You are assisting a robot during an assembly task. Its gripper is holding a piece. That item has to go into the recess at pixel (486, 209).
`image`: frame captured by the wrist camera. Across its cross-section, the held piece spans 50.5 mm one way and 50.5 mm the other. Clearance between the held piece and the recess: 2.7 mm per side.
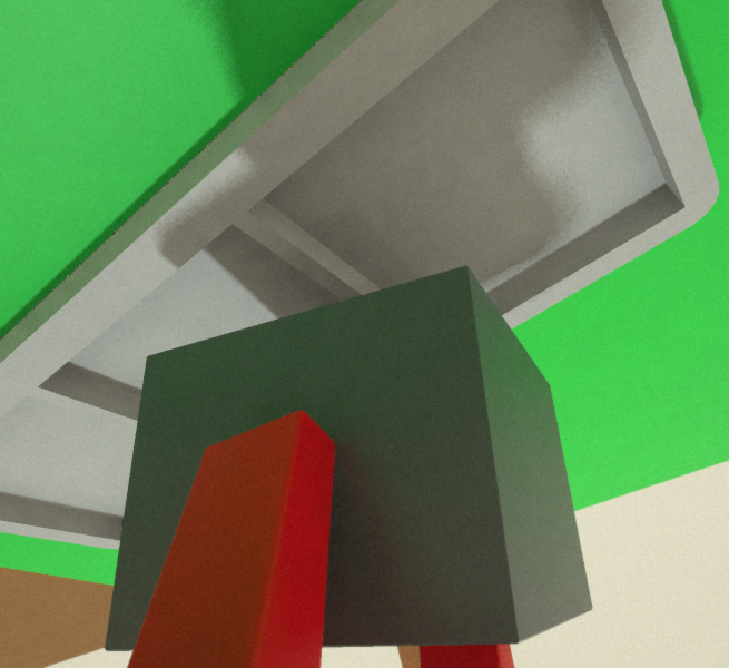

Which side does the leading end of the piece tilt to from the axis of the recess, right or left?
Right
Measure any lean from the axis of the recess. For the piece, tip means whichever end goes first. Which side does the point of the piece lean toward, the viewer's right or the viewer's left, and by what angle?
The viewer's right, 11°
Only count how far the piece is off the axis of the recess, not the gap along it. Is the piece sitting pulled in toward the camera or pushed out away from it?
Pushed out away from the camera, 11.3 mm.
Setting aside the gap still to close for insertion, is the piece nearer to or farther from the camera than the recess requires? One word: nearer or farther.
farther
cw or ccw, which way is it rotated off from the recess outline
cw
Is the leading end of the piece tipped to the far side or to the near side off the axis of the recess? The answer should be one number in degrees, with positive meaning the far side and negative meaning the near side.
-12
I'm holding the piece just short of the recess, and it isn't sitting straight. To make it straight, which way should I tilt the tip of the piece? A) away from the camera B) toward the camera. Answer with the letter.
A
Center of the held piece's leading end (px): (372, 371)
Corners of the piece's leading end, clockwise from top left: (146, 355), (467, 263), (549, 384), (324, 427)
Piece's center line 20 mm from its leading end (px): (378, 492)
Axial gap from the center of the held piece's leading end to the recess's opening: 17.2 mm
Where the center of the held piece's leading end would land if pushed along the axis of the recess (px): (357, 298)
